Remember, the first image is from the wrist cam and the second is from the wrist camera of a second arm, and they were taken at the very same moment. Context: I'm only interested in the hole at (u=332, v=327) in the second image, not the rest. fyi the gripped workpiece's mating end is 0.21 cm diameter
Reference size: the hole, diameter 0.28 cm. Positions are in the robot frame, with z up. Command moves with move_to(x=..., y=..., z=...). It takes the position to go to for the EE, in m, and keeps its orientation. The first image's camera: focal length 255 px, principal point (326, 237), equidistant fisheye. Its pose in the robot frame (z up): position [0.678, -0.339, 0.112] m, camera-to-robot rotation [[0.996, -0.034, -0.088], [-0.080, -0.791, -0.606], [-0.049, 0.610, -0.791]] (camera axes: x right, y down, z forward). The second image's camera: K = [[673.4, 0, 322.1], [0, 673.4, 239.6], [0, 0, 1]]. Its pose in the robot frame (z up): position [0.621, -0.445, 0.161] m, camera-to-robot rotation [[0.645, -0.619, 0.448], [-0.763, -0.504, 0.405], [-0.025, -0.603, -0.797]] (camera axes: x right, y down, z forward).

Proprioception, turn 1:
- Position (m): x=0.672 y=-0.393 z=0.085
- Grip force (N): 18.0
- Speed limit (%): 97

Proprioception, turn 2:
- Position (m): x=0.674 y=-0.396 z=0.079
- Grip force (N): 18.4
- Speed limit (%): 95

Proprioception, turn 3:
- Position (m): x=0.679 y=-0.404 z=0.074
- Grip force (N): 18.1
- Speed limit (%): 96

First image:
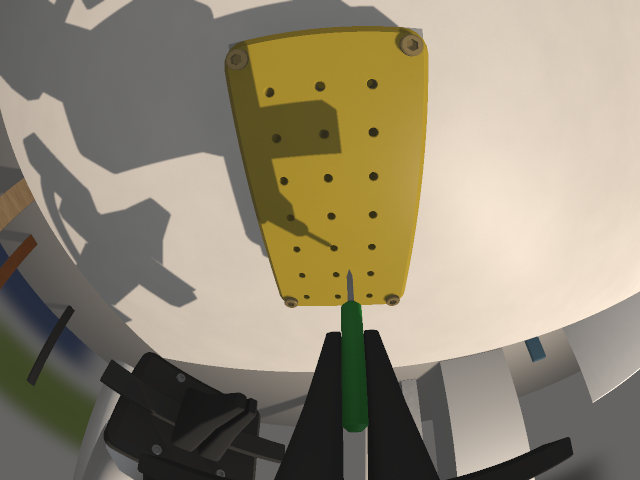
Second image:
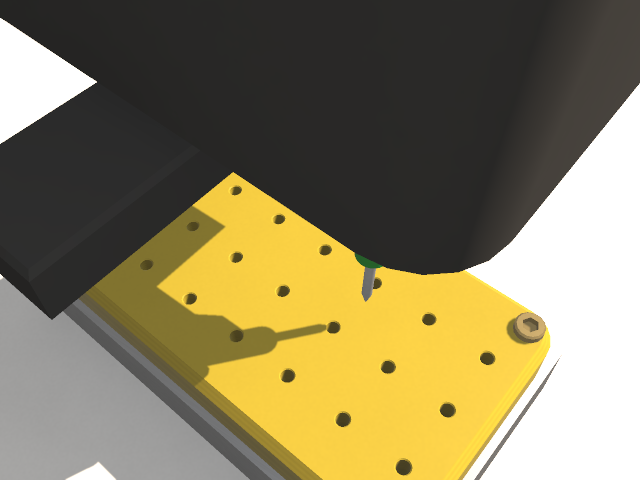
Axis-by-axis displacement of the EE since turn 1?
x=0.007 y=-0.011 z=-0.011

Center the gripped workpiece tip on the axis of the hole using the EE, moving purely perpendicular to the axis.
move_to(x=0.673, y=-0.400, z=0.074)
